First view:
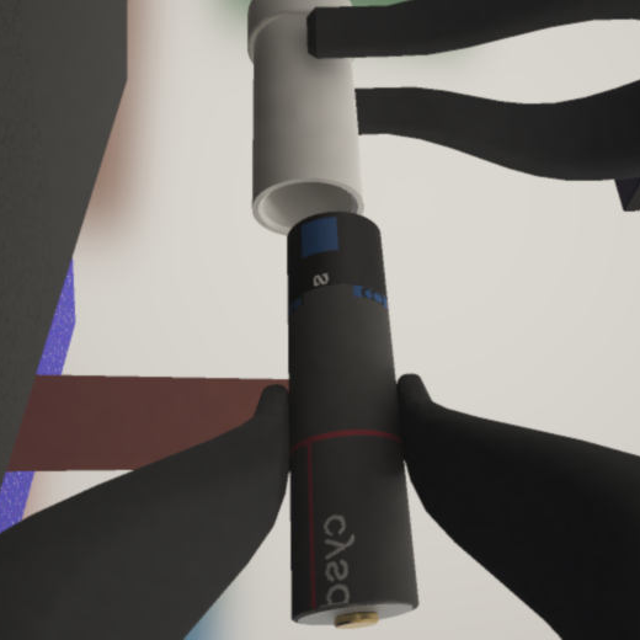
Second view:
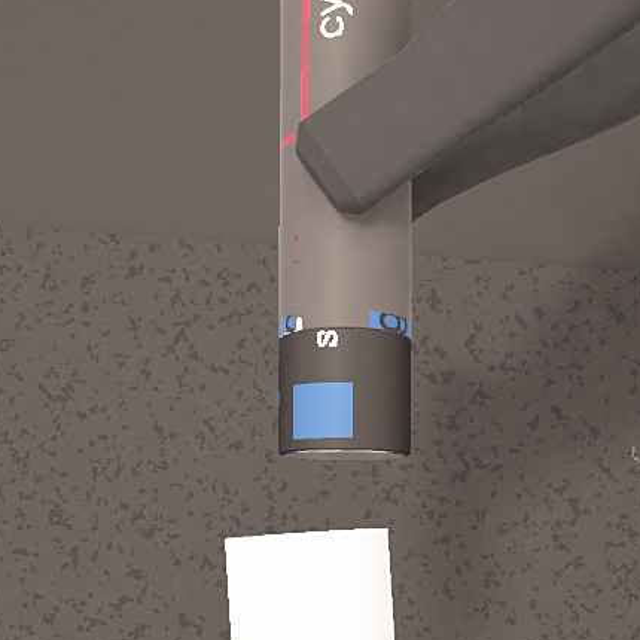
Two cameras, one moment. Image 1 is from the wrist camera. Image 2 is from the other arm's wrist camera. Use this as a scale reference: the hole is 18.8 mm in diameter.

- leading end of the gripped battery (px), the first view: (334, 237)
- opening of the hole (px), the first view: (308, 209)
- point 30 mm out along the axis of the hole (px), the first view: (314, 345)
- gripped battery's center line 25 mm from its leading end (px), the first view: (341, 356)
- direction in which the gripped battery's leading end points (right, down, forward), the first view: [-0.11, -0.80, 0.59]
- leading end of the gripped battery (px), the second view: (344, 456)
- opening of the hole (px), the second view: (306, 533)
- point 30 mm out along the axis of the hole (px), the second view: (293, 324)
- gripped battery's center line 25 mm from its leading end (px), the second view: (345, 275)
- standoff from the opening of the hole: 10.4 mm
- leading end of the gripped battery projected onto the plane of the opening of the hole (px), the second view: (349, 531)
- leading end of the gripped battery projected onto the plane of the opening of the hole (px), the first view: (331, 192)
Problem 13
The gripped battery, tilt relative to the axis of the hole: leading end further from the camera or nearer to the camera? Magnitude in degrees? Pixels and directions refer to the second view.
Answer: 0°
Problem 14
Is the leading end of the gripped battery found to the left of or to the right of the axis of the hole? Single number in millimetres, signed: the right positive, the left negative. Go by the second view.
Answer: 6.0
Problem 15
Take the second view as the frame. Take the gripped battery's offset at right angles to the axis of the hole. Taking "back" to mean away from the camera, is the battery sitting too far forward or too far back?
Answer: too far forward
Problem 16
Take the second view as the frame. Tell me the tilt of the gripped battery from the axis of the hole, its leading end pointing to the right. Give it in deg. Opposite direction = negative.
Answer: -4
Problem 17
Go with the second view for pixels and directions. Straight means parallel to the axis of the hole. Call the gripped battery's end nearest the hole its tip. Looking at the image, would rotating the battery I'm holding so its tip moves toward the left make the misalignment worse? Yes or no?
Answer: Yes
